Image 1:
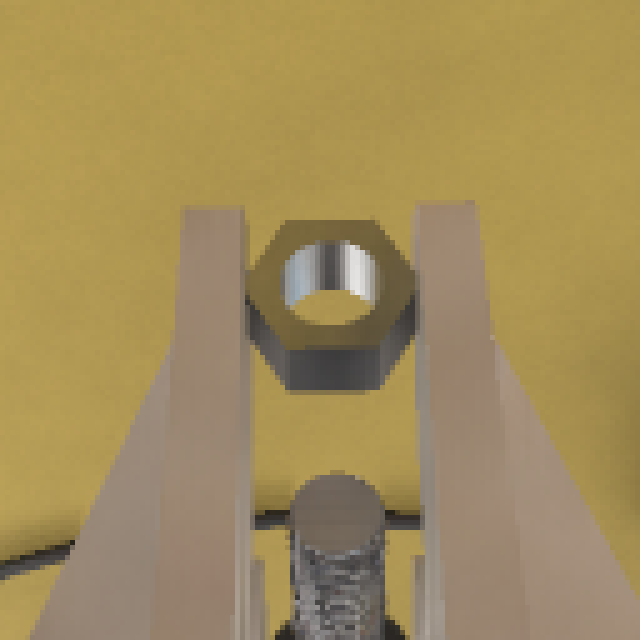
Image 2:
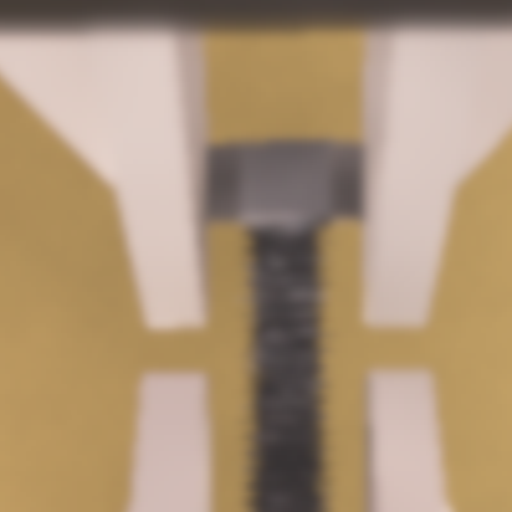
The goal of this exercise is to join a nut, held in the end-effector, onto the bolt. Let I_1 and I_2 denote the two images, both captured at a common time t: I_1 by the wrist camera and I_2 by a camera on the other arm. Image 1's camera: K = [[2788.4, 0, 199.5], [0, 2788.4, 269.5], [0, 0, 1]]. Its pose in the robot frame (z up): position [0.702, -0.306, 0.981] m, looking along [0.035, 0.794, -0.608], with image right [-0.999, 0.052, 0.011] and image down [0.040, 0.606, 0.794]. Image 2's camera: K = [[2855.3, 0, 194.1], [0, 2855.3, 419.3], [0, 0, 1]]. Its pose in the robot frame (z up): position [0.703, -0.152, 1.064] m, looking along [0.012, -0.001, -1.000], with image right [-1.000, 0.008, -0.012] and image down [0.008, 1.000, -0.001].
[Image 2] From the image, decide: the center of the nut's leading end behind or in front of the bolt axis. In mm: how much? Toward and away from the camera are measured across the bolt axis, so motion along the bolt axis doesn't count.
13.1 mm behind
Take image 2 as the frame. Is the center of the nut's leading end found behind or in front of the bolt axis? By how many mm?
13.1 mm behind
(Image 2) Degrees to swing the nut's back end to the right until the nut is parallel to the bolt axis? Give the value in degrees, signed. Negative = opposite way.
0.2
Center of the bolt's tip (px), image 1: (336, 512)
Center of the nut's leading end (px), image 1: (332, 330)
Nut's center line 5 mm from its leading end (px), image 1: (331, 283)
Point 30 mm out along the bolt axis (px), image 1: (329, 212)
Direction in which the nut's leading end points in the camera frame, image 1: [0.06, 0.58, 0.81]
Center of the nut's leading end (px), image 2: (285, 222)
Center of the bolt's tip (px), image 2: (285, 217)
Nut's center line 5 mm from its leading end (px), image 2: (284, 146)
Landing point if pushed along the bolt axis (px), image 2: (285, 225)
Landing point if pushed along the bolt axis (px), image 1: (332, 331)
